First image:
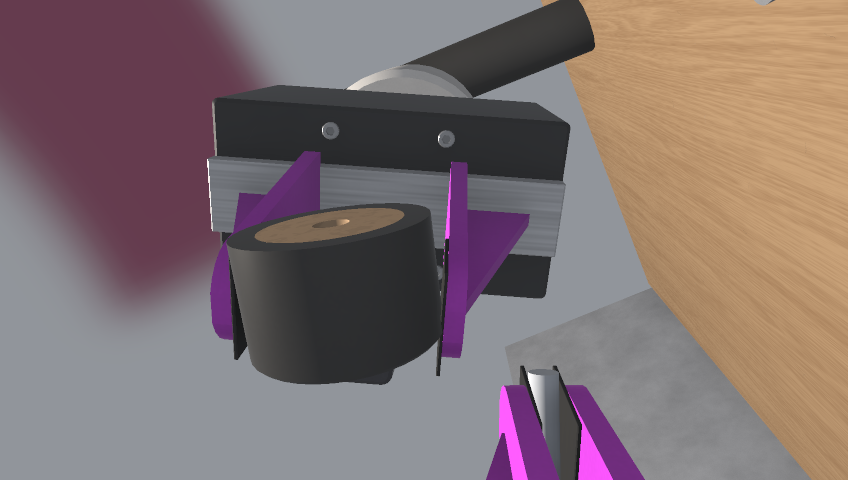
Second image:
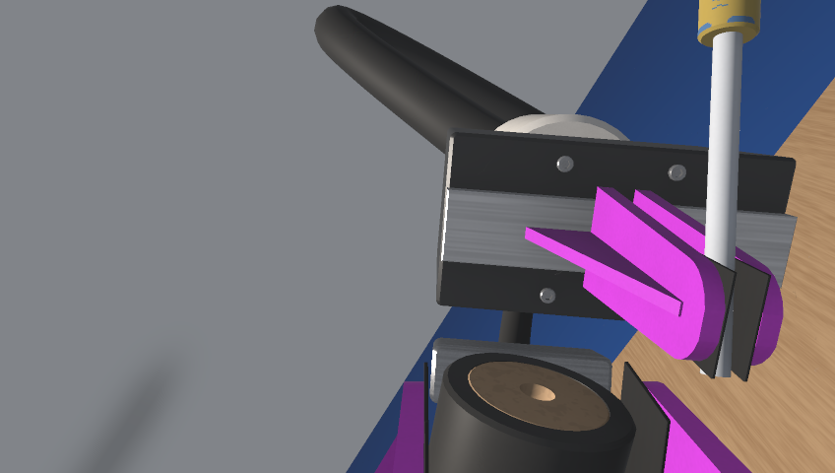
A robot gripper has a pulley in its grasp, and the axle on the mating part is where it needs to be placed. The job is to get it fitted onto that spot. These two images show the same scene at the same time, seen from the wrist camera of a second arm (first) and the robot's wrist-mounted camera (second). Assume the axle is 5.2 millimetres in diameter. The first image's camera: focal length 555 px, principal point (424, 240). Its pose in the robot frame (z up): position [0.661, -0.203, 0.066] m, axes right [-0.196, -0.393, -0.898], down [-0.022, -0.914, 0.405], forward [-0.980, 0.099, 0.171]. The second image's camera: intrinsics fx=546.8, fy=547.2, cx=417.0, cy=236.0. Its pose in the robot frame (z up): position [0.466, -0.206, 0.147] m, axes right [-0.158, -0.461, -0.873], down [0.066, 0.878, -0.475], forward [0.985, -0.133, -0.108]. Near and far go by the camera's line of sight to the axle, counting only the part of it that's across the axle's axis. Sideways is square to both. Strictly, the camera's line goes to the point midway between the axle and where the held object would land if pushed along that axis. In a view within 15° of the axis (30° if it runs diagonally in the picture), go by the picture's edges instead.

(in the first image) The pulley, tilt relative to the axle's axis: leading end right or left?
Right

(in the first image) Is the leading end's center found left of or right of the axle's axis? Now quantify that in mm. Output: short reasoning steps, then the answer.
Leading end at (349, 339), axle at (543, 372)
Gap along the axis ≈ 5.2 mm
Pushed straight on, it lands at (349, 367)
Its miss has a component of 193.6 px left
Scale that way ≈ 5.61 px/mm
Offset = 193.6 / 5.61 = 34.5 mm
So: Left, 34.5 mm

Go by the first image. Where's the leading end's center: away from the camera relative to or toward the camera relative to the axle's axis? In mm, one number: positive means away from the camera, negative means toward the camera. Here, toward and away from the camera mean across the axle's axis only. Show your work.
The first image: leading end at (349, 339), axle at (543, 372)
The second image: leading end at (537, 391), axle at (715, 374)
Let g be the gap along the axis, d the offset away from the first image's camera, and s the offset to the right in the first image
s ≈ -34.5 mm
In the first image it looks 4.7 mm out along the axis: 0.98 g + 0.2 d + 0.04 s = 4.7
In the second image it looks -28.4 mm across the axis (right is positive): 0.48 d + 0.88 s = -28.4
Solving: g = 5.4 mm, d = 4.1 mm
So: 4.1

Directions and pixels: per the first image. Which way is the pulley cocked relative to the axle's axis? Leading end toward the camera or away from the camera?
Away

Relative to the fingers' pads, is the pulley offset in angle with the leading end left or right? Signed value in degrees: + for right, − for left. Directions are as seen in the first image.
11
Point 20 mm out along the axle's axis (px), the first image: (541, 257)
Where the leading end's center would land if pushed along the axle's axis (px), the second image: (539, 362)

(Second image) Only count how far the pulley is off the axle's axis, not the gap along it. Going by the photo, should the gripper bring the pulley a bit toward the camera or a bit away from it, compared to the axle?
A bit away from the camera, 16.3 mm.

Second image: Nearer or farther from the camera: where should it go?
farther
